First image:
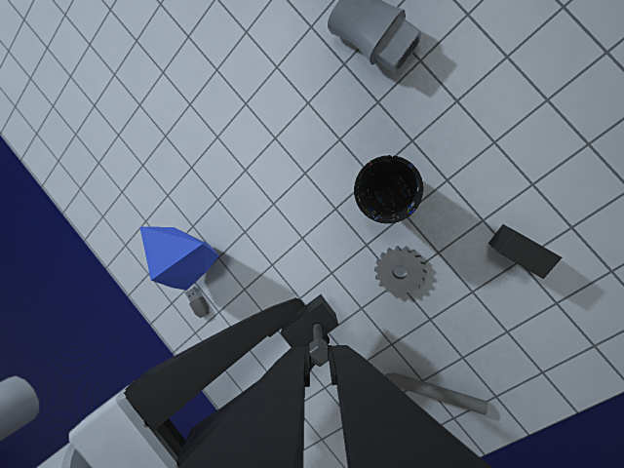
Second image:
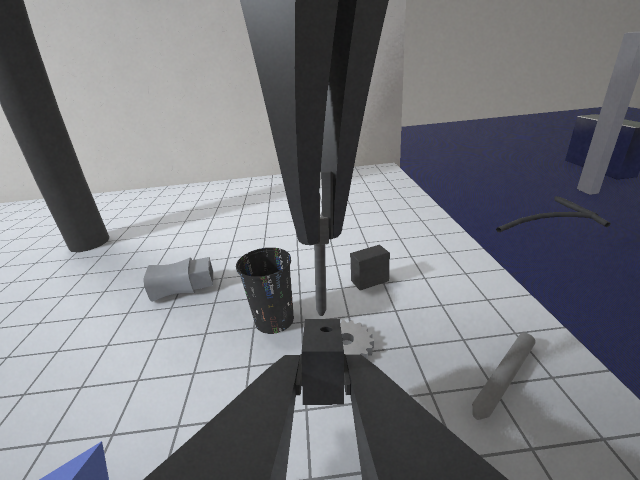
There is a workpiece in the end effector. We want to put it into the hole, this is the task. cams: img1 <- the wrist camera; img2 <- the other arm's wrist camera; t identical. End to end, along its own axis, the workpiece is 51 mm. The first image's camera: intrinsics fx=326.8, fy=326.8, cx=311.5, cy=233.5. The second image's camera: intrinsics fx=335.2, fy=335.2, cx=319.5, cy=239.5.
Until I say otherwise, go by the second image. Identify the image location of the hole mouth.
(326, 329)

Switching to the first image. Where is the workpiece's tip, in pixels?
(317, 326)

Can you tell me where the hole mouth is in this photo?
(317, 327)

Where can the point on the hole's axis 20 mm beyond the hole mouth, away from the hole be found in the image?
(317, 337)

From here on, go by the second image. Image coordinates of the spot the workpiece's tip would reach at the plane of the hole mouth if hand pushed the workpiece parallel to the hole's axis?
(321, 327)

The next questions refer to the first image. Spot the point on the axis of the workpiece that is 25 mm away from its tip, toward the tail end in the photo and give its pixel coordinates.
(318, 339)

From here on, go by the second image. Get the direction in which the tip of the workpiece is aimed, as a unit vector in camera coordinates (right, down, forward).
[0.03, 0.98, 0.17]

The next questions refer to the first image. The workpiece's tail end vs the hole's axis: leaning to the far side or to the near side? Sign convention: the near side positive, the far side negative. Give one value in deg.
1

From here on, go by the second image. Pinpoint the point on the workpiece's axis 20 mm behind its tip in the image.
(320, 278)

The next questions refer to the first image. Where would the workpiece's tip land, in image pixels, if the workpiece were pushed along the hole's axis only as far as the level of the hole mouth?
(317, 322)

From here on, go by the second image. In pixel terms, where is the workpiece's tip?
(321, 315)

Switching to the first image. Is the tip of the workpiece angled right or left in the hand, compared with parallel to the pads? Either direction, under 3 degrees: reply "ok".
ok

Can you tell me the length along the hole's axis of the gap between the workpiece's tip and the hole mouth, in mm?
6.9

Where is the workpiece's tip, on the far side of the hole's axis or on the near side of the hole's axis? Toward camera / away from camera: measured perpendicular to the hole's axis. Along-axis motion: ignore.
near side

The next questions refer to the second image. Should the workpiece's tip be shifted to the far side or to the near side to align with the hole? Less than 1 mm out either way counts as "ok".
near side
